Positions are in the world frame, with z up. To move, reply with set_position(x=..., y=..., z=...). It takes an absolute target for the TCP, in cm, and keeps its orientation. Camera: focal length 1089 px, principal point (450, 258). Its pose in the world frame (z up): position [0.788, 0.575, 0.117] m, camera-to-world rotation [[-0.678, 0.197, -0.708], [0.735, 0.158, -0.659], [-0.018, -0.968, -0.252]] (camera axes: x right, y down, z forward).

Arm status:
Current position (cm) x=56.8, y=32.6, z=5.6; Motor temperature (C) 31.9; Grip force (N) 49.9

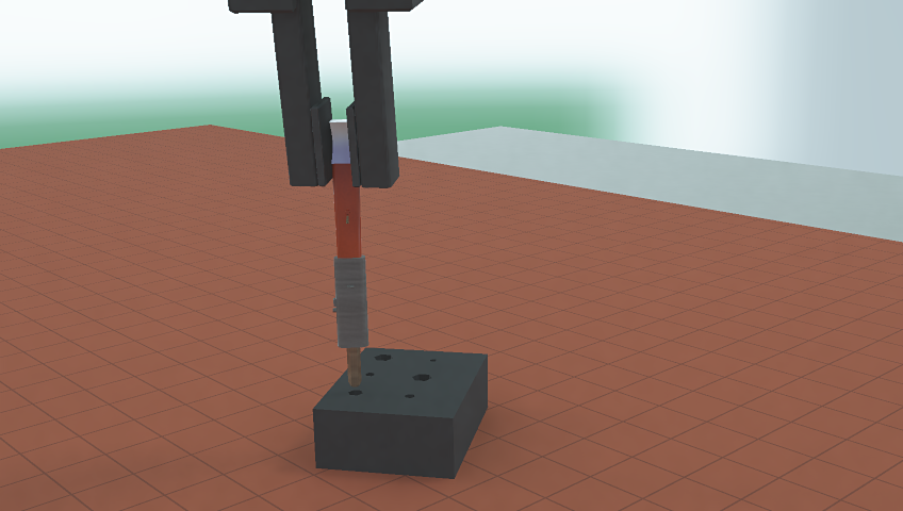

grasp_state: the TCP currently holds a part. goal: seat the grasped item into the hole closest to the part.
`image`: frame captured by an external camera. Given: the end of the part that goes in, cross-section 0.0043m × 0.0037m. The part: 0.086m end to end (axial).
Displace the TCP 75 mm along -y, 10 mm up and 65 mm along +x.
set_position(x=63.3, y=25.1, z=6.6)
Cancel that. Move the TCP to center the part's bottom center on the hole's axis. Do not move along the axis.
set_position(x=56.8, y=32.6, z=5.6)
